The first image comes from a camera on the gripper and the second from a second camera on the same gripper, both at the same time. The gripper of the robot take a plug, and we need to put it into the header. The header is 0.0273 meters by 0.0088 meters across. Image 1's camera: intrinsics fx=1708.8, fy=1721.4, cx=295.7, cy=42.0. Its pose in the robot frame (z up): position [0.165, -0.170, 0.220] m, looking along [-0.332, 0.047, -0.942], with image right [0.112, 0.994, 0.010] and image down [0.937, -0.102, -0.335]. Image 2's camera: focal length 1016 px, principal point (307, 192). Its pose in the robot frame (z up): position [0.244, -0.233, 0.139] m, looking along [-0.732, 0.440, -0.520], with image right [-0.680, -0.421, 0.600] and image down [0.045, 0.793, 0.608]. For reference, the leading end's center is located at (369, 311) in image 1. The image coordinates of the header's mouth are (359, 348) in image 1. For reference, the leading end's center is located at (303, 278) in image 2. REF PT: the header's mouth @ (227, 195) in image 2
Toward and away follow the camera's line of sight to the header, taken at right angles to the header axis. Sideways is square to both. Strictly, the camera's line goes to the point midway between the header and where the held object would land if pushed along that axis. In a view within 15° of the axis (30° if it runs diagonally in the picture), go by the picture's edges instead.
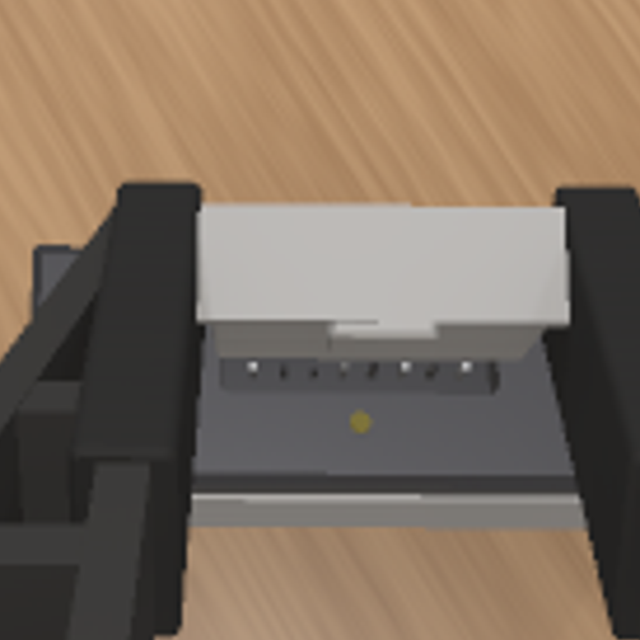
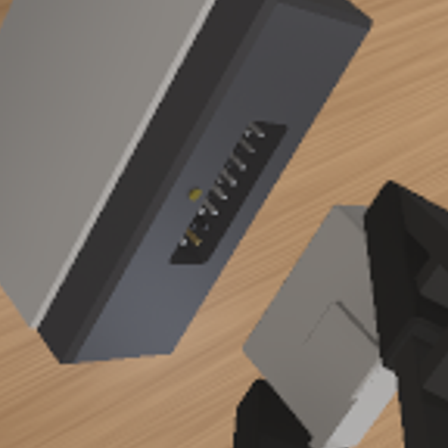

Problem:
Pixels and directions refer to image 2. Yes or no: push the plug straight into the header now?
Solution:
Yes. It's lined up and straight, so guide it straight in.
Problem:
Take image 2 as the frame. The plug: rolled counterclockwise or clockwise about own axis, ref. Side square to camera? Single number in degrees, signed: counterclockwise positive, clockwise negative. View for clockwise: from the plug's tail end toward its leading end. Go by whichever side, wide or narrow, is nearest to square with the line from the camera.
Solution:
28
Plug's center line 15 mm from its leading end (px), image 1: (379, 275)
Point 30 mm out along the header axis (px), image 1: (376, 286)
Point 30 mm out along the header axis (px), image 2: (349, 328)
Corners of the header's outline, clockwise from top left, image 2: (251, 119), (290, 125), (206, 264), (166, 264)
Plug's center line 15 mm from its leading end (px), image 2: (369, 350)
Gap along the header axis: 19.4 mm
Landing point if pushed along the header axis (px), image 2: (227, 195)
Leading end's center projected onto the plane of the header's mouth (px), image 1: (359, 348)
